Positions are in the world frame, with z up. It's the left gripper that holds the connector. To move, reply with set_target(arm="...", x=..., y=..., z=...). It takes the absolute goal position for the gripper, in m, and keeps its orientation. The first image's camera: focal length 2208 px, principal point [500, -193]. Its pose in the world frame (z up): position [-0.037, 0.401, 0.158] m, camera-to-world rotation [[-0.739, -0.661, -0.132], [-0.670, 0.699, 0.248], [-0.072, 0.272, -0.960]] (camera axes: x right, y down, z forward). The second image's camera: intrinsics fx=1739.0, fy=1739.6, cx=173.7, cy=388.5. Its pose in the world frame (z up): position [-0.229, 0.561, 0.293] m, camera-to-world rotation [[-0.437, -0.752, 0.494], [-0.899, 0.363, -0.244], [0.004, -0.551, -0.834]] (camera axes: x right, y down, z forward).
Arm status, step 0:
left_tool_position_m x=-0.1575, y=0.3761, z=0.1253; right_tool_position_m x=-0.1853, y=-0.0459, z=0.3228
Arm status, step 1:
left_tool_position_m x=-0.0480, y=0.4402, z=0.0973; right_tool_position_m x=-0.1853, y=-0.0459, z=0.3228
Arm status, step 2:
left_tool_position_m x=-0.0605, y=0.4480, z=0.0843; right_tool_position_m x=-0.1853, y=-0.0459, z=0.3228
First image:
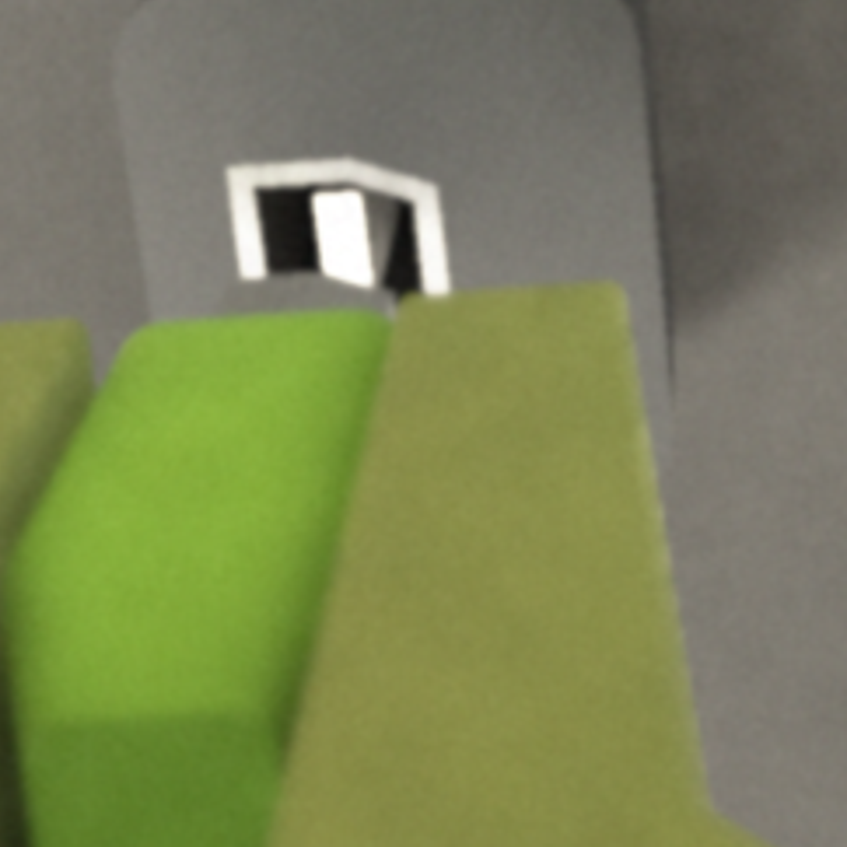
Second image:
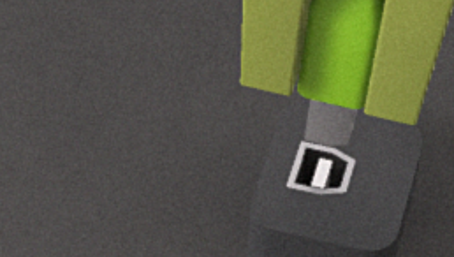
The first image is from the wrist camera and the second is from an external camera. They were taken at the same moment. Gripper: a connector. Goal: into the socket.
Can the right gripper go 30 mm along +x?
set_target(arm="right", x=-0.1553, y=-0.0459, z=0.3228)
